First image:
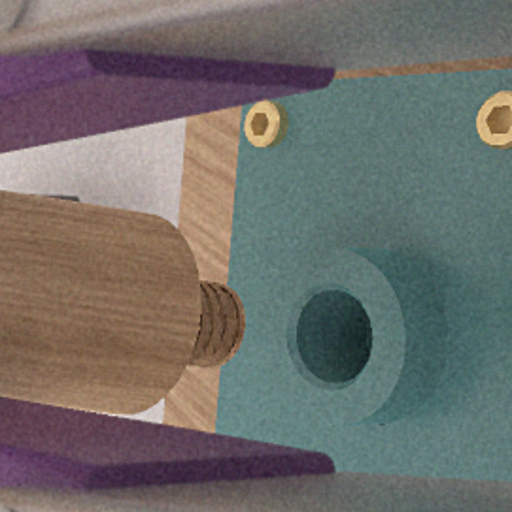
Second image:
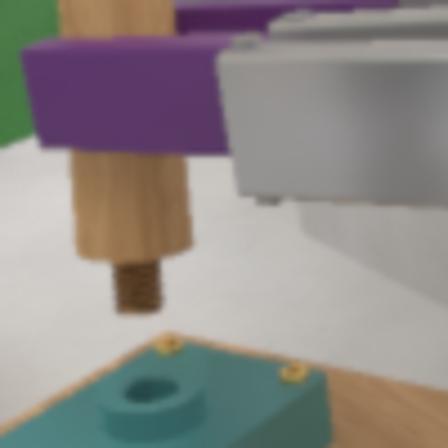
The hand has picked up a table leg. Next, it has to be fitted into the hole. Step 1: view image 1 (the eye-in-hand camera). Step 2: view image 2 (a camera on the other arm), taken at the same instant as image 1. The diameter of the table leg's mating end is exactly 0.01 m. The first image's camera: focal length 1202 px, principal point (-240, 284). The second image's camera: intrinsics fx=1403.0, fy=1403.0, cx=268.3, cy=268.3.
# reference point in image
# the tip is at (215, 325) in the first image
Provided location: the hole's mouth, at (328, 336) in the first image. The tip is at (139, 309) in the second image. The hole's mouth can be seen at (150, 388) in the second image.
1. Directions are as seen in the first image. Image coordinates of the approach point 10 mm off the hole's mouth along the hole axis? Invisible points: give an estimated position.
(261, 337)

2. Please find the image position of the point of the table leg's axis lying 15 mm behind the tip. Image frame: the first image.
(107, 310)

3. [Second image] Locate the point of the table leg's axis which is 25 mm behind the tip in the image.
(129, 181)

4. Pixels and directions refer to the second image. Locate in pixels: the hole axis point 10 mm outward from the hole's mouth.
(143, 341)

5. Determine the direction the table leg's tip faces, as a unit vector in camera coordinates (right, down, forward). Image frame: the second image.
[0.05, 0.97, 0.25]

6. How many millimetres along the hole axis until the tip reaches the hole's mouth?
15.9 mm

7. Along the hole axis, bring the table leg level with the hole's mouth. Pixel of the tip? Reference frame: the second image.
(151, 384)

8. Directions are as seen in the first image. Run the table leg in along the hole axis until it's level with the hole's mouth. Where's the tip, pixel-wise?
(322, 324)

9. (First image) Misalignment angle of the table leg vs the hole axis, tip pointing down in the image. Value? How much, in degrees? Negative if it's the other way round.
7

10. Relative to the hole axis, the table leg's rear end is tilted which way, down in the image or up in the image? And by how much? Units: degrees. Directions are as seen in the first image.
7 deg up

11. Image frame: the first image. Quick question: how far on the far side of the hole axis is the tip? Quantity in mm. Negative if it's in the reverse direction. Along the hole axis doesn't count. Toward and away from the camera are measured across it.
0.7

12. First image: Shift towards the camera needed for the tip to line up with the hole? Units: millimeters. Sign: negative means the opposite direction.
0.7

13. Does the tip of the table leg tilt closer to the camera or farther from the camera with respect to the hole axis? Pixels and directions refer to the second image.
Closer

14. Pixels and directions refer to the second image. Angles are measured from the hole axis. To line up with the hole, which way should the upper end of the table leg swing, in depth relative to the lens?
Toward the lens
